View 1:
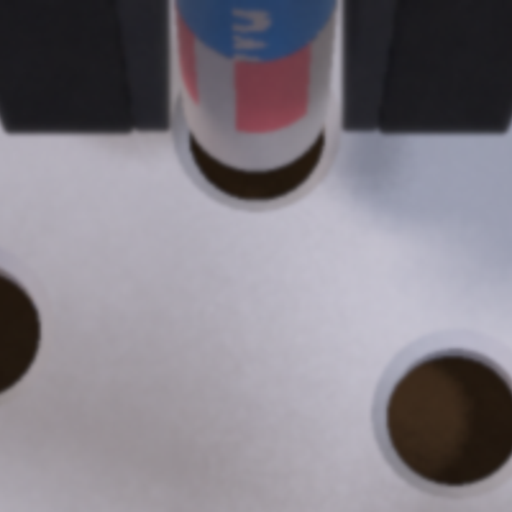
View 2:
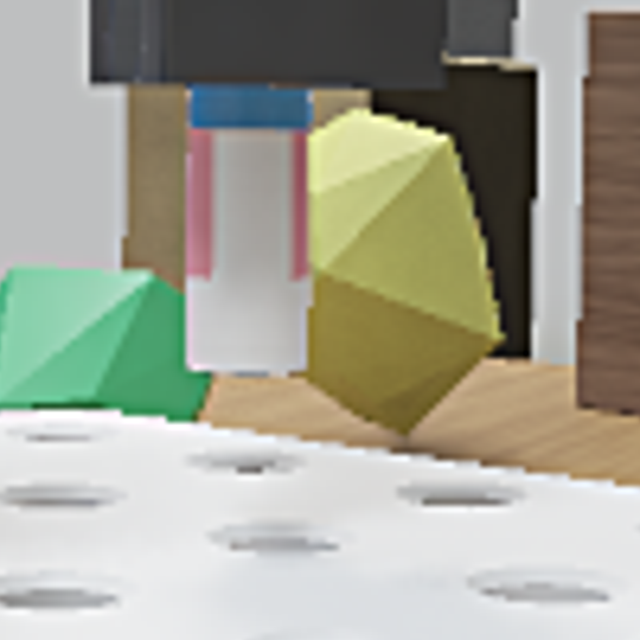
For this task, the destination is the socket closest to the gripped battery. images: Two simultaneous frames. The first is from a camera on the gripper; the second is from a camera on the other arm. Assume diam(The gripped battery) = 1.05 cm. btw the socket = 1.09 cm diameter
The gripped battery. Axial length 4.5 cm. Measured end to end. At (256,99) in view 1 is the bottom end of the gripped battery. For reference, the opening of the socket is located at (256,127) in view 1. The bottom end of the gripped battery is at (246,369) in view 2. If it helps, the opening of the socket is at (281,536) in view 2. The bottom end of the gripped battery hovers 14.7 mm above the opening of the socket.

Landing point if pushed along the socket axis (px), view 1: (256,168)
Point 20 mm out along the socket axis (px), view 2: (284,307)
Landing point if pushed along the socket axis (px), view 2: (244,538)
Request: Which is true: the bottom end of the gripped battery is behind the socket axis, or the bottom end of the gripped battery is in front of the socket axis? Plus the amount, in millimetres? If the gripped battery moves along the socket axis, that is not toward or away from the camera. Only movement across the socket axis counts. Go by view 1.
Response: 3.3 mm in front
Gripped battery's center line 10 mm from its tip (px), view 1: (256,44)
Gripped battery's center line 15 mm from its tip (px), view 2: (248,193)
